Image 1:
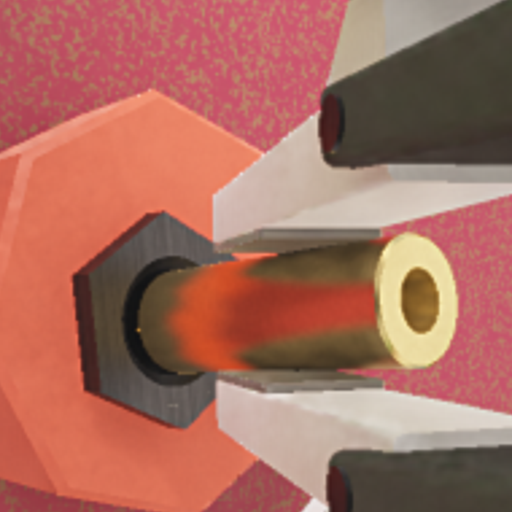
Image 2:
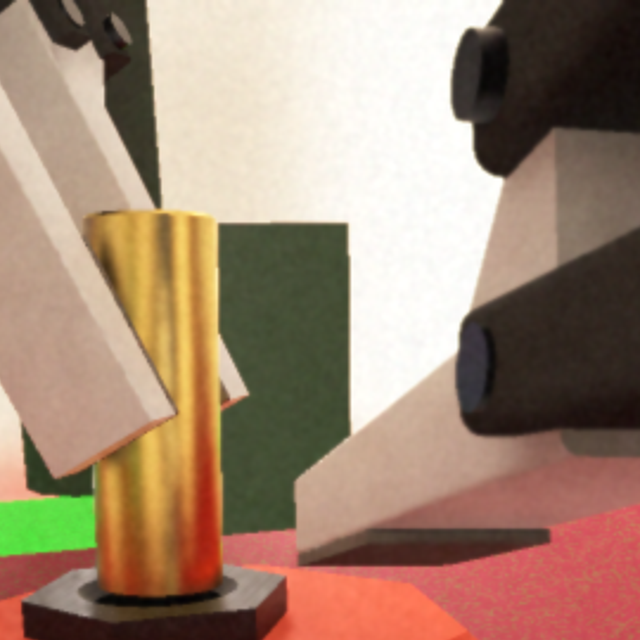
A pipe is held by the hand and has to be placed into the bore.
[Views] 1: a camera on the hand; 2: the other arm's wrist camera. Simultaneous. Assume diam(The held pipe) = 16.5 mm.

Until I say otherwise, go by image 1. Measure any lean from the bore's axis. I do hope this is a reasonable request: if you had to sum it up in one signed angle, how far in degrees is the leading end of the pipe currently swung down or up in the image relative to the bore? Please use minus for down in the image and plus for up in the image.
-3°
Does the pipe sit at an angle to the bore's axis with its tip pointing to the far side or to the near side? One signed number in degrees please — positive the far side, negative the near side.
0
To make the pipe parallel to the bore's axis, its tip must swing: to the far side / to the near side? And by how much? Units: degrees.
0°
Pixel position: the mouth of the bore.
[175, 321]
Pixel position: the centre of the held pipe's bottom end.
[179, 321]
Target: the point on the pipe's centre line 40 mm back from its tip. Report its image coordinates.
[382, 303]
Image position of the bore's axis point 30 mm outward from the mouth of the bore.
[315, 320]
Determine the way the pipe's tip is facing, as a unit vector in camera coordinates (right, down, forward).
[-0.64, 0.05, 0.76]
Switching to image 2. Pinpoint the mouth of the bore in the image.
[157, 587]
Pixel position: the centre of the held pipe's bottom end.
[160, 583]
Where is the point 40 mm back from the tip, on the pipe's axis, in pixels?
[150, 264]
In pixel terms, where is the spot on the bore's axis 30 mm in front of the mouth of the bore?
[144, 353]
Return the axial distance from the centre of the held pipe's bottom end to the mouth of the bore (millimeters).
0.5 mm
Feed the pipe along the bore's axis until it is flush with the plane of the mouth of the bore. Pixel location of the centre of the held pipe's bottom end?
[160, 587]
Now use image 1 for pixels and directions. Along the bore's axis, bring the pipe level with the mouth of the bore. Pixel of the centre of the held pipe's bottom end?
[177, 321]
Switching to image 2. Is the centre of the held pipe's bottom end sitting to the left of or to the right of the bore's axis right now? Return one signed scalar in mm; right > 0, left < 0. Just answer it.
0.4
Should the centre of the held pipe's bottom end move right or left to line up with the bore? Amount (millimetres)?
Left, 0.4 mm
